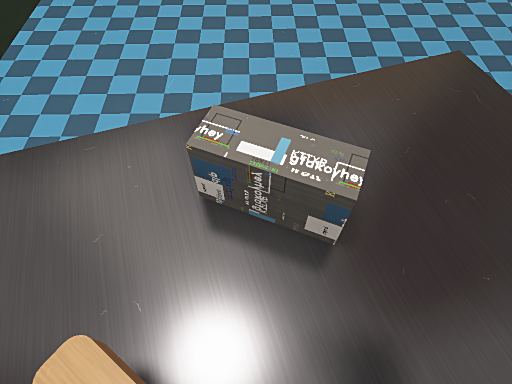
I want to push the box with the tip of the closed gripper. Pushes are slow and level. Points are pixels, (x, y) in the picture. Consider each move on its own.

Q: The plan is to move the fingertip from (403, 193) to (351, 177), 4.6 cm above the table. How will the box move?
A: It slides along with almost no turn.

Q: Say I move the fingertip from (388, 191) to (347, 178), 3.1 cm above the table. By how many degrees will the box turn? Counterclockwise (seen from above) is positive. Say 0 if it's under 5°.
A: 0

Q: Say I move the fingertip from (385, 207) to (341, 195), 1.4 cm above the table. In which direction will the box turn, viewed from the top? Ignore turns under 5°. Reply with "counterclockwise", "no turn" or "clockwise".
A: no turn
